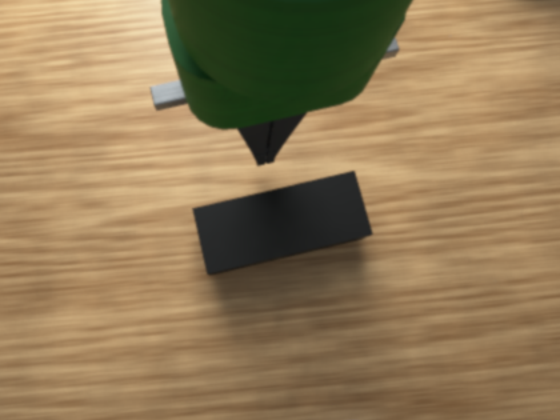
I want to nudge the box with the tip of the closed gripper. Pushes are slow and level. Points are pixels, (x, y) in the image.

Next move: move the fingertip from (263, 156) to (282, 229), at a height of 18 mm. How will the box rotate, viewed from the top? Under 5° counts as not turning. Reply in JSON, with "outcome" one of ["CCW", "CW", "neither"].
{"outcome": "neither"}
